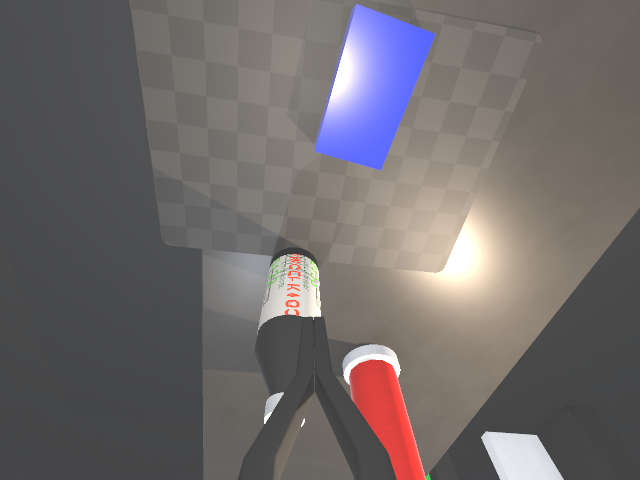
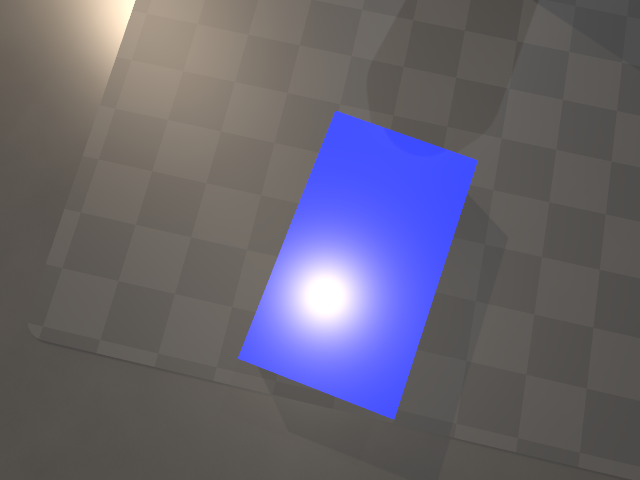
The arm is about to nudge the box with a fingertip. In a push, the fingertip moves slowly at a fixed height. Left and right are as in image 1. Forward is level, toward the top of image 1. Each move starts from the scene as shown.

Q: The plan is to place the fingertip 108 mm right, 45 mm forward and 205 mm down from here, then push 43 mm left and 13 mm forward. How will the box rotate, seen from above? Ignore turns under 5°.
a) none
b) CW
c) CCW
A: b

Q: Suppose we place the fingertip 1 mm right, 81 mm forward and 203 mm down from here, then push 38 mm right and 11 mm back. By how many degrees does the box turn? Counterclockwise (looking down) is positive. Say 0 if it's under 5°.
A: 20

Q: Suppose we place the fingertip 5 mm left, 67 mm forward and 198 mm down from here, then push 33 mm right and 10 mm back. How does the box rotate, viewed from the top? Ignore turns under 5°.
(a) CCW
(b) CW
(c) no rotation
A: a

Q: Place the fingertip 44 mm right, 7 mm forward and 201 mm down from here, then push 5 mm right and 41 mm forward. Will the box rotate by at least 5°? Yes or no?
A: No

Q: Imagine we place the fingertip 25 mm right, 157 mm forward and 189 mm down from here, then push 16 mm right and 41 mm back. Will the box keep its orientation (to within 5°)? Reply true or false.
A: false

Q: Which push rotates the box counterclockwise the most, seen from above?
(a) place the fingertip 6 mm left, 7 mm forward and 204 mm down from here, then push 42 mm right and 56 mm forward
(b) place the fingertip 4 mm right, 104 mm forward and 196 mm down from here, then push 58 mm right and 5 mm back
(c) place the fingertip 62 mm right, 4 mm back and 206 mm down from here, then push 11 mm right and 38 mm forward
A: (c)

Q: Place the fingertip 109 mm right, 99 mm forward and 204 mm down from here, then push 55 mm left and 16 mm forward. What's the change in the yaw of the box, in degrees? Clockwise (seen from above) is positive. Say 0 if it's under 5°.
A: -34

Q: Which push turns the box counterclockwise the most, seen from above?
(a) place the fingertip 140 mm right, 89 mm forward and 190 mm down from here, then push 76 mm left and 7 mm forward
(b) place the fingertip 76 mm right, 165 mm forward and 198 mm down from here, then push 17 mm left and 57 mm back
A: (a)

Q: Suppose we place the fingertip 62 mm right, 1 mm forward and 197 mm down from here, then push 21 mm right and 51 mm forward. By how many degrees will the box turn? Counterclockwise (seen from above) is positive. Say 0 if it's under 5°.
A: 23

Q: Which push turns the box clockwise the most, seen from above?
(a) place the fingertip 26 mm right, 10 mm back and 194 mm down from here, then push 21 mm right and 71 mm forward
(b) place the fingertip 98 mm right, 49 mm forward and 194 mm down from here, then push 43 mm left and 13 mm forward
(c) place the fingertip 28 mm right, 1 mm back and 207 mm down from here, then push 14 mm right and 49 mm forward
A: (b)

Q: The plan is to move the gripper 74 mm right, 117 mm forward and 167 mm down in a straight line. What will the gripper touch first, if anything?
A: Nothing
